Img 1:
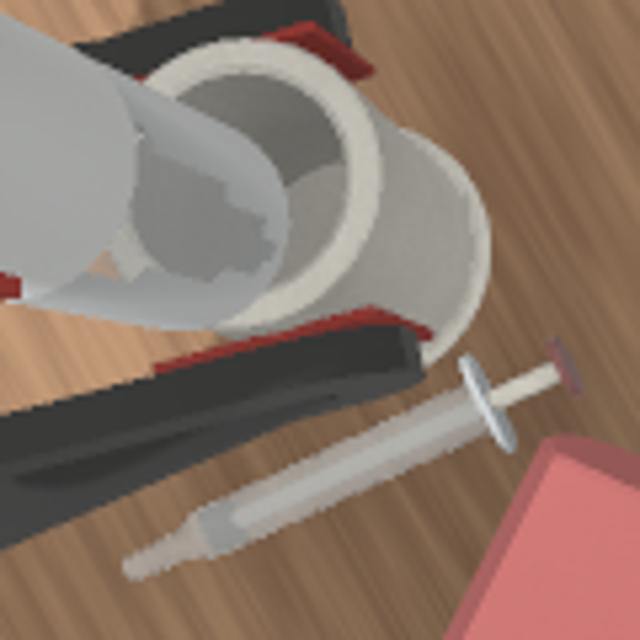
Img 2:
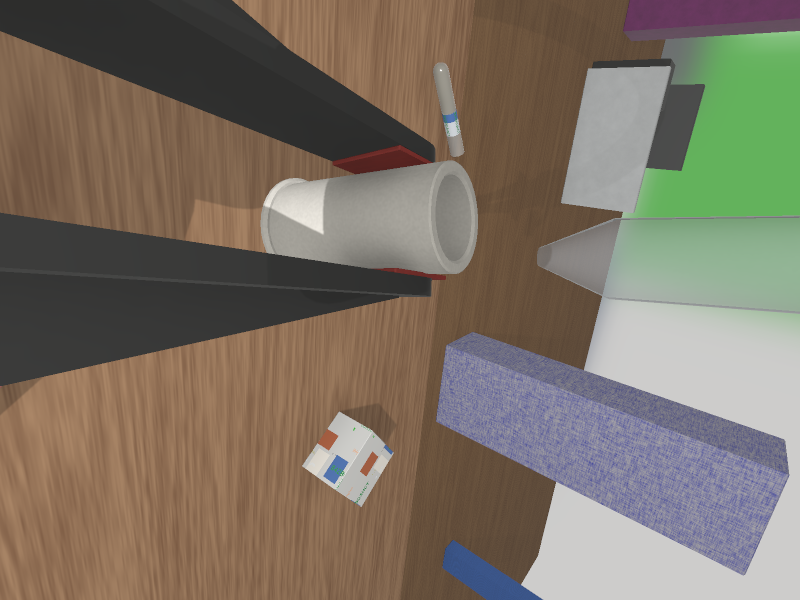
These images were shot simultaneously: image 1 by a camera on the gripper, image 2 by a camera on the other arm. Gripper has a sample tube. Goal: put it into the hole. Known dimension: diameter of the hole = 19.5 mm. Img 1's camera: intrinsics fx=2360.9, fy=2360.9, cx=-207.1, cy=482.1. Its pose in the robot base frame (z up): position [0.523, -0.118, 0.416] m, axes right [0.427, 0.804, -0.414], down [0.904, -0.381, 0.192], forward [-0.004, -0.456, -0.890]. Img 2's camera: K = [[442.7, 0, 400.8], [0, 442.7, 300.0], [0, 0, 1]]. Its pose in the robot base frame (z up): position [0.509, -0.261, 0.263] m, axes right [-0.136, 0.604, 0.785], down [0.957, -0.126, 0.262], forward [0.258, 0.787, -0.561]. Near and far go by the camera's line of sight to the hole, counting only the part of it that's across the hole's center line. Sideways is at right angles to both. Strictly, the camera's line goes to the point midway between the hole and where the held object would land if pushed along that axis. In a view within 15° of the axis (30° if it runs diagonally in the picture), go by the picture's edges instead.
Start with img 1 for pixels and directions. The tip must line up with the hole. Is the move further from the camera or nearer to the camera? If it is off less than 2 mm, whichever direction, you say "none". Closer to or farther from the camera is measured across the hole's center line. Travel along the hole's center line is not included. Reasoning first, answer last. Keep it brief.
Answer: Img 1: tip at (233, 241), hole at (233, 182)
Img 2: tip at (539, 256), hole at (456, 218)
Let g be the gap along the axis, d the offset away from img 1's camera, and s the offset downward in img 1
s ≈ 4.2 mm
In img 1 it looks -2.5 mm out along the axis: 0.3 g + 0.95 d - 0.03 s = -2.5
In img 2 it looks 16.9 mm out along the axis: 0.91 g - 0.23 d - 0.36 s = 16.9
Solving: g = 18.2 mm, d = -8.2 mm
So: Further
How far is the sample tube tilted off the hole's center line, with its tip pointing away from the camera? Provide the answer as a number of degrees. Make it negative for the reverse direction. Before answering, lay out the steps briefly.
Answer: If it were straight, the sample tube would be seen about 17° from end-on
It's seen about 15° from end-on
Its tail end leans 17 - 15 = 2° nearer to the camera, so its tip points further from the camera
So: 2
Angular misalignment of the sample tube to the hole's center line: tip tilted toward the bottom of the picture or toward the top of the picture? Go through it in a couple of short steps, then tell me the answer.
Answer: Tip at (233, 241)
50 mm back along its center line: (20, 171)
If it were straight, that would be at (18, 128)
The difference has a component of 36.5 px toward the bottom of the picture
At about 16.84 px/mm, that's 36.5 / 16.84 = 2.2 mm
Its tail end leans asin(2.2 / 50) = 3° that way, so its tip points toward the top of the picture
So: Up
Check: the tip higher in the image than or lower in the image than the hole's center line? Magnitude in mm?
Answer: Lower, 4.2 mm
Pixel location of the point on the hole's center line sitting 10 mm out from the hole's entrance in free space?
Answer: (202, 163)
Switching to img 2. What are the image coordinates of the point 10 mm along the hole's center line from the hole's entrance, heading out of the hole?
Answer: (499, 215)
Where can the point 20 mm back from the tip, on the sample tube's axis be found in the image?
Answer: (646, 260)
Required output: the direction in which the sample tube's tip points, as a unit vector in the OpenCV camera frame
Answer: [-0.84, -0.09, 0.54]
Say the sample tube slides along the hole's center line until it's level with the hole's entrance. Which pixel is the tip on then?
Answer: (460, 258)
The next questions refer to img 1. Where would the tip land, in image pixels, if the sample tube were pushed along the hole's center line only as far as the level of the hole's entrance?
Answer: (287, 270)
